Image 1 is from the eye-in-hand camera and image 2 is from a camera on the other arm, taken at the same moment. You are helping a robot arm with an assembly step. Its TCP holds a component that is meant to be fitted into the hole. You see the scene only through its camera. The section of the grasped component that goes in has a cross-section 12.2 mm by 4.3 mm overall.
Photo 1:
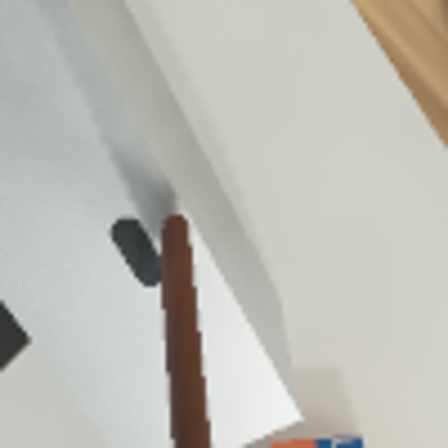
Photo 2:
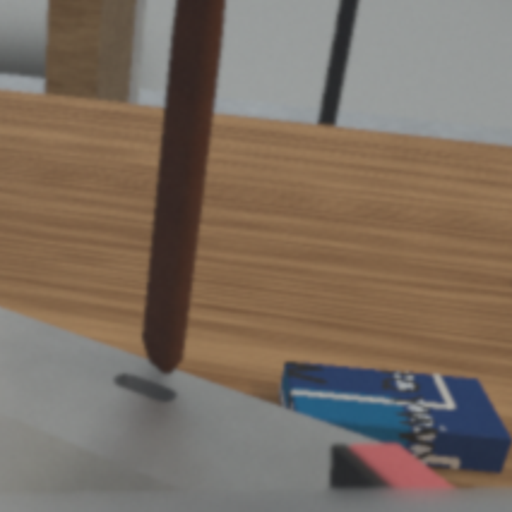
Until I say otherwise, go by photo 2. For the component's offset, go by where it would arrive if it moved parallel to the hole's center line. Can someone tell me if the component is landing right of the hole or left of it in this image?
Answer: It's landing right of it.
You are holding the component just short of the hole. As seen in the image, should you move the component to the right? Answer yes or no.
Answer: No
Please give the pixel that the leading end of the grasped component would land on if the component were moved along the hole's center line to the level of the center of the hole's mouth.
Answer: [159, 373]
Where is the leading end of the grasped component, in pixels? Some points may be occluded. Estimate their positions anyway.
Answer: [160, 365]
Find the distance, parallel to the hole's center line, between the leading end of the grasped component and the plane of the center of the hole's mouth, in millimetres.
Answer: 1.7 mm
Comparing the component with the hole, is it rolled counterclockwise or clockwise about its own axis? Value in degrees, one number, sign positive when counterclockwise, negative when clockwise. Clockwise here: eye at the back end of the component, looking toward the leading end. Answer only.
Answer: -32
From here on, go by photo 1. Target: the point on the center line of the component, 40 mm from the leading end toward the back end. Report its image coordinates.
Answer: [186, 386]
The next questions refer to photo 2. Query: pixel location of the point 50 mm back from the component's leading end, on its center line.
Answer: [188, 111]
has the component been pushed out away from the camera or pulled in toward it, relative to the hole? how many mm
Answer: pushed out away from the camera, 6.1 mm
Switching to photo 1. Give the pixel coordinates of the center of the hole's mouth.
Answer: [139, 252]
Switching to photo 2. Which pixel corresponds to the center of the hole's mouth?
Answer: [144, 387]
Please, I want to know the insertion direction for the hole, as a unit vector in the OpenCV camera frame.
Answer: [-0.05, 0.87, 0.49]
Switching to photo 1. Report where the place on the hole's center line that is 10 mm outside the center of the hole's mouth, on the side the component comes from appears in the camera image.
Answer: [140, 286]
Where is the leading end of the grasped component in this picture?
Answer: [173, 237]
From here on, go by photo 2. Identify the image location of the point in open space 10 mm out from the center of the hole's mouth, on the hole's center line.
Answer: [149, 341]
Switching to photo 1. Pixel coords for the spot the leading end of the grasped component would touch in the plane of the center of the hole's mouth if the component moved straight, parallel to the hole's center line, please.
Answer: [173, 231]
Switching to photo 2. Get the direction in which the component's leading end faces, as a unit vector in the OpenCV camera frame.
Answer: [-0.05, 0.87, 0.49]
